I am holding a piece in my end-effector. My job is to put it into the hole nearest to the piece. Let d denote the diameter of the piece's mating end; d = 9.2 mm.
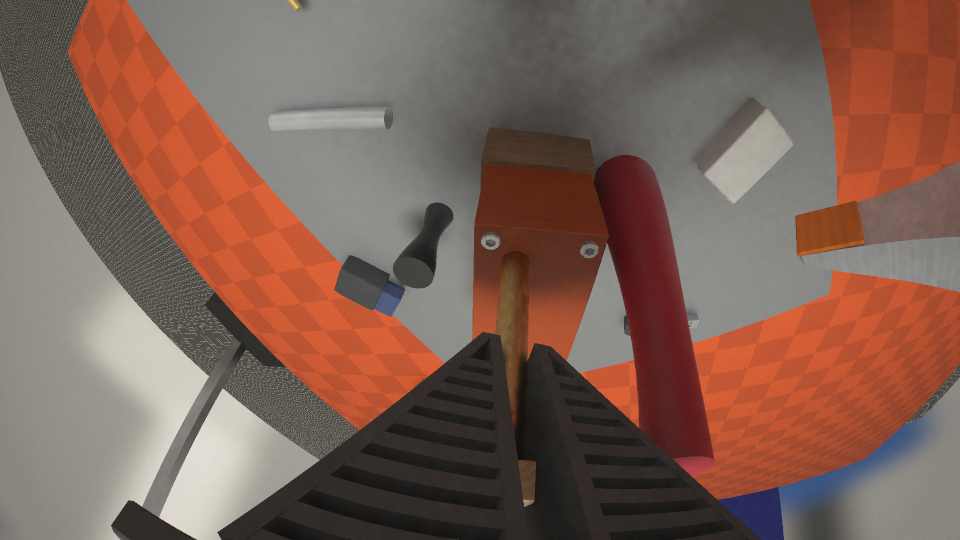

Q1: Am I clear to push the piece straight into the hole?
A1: Yes. It's lined up and straight, so guide it straight in.
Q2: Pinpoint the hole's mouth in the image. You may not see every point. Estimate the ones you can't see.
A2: (515, 262)
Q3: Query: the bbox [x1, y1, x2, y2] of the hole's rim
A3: [501, 251, 529, 272]
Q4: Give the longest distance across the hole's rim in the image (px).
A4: 28 px
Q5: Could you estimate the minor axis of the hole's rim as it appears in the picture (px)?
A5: 21 px
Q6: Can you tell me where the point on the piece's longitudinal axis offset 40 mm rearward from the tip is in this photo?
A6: (509, 365)
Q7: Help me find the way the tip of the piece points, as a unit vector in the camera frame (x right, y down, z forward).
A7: [0.11, -0.66, 0.74]
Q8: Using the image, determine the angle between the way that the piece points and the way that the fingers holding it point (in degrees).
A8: 23 degrees
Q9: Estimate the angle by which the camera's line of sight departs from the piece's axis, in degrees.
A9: 42 degrees
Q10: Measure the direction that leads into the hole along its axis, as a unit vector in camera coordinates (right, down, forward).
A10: [0.11, -0.66, 0.74]
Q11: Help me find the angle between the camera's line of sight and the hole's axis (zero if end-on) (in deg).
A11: 42 degrees
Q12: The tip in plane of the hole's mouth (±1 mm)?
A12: Yes
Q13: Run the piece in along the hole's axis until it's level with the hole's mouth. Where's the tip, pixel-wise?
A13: (515, 262)
